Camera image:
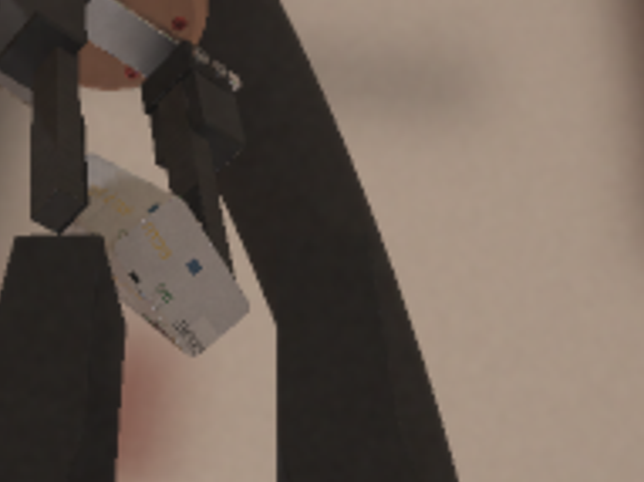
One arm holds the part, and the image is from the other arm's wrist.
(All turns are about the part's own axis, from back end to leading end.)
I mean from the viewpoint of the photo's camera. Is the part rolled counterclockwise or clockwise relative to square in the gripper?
clockwise
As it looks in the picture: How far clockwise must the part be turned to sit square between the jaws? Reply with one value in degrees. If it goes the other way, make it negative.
-24
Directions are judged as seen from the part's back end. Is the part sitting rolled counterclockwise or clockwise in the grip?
counterclockwise
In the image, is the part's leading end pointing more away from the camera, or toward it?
toward
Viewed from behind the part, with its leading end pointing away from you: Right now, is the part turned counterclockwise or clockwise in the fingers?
counterclockwise
